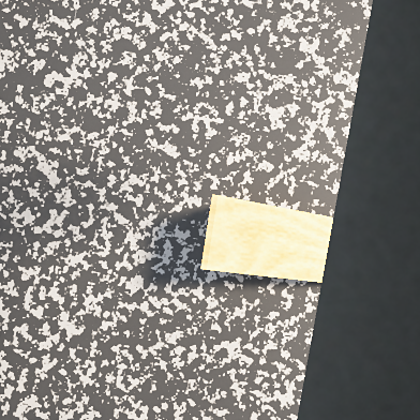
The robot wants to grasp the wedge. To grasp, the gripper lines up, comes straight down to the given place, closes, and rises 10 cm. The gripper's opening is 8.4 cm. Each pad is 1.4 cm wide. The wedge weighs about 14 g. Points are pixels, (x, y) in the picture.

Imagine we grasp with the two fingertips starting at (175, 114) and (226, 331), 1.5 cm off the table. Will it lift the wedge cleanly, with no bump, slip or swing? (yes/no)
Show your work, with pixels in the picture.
Way in: clear.
The fingers overlap it by 1.6 cm from their tips.
They meet a corner or a slope.
That's too steep for friction to hold.
Answer: no
